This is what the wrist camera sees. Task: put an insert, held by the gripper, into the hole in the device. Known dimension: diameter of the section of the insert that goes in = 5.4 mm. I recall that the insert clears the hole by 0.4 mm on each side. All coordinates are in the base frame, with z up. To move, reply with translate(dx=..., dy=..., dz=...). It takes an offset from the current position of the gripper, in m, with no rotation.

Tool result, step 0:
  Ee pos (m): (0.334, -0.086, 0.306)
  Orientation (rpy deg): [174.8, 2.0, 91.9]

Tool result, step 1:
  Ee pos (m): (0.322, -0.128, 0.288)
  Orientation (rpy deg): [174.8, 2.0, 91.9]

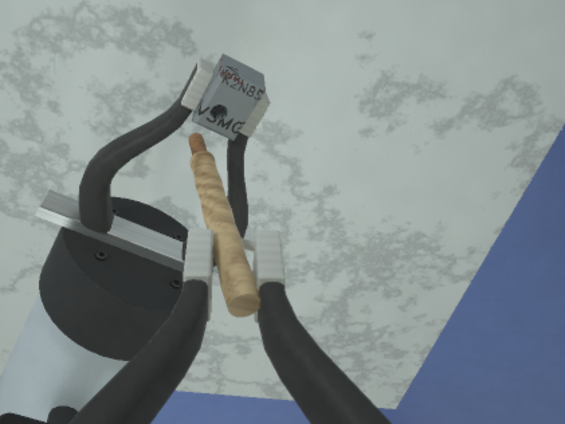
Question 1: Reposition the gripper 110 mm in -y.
translate(dx=0.000, dy=-0.110, dz=0.000)
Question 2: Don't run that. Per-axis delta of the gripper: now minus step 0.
(-0.012, -0.042, -0.018)
